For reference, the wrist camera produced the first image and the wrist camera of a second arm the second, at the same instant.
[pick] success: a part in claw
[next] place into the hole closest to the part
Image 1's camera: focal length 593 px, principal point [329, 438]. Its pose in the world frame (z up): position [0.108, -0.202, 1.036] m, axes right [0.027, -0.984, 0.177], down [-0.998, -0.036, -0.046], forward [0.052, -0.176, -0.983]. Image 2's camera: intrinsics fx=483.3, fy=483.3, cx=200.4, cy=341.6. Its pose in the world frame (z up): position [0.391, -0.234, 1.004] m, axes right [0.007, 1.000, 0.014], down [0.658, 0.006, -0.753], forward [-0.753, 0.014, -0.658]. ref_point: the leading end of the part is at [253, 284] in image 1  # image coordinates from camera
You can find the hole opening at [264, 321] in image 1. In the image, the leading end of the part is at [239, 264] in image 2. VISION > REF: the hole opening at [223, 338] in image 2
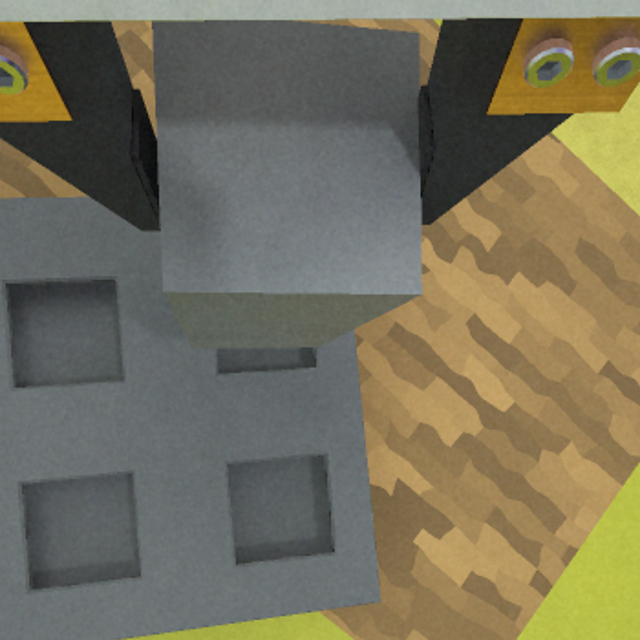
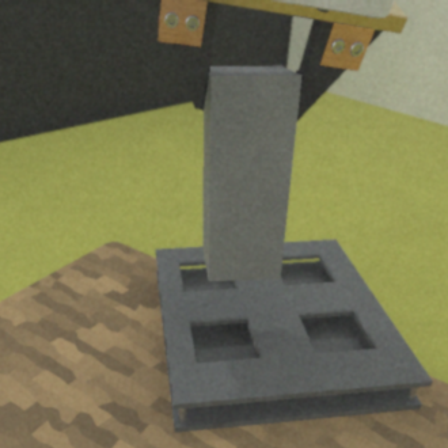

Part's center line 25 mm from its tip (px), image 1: [259, 265]
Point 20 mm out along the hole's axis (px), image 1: [268, 307]
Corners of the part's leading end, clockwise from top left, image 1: [186, 217], [314, 221], [317, 347], [191, 348]
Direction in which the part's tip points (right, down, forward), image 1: [-0.19, -0.07, 0.98]
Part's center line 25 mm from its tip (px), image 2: [241, 220]
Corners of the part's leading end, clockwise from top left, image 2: [203, 251], [266, 249], [280, 278], [208, 281]
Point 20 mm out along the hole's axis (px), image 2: [225, 312]
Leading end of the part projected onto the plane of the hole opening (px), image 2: [234, 336]
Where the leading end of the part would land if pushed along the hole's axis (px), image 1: [246, 325]
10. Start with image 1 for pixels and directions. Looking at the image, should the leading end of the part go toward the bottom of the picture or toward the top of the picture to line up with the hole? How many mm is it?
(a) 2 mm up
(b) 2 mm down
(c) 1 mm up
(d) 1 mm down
a
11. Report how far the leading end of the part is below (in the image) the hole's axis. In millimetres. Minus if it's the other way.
2
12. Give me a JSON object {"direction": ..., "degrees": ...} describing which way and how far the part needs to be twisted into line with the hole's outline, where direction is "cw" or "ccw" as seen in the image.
{"direction": "ccw", "degrees": 3}
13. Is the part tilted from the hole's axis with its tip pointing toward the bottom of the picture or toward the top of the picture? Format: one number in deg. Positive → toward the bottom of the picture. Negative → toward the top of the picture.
-6
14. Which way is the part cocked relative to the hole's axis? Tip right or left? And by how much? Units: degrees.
1° left
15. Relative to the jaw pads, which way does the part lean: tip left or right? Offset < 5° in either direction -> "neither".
Left
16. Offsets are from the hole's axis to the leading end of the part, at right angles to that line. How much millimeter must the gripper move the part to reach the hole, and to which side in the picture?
7 mm to the right
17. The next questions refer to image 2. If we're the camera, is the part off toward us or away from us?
away from us
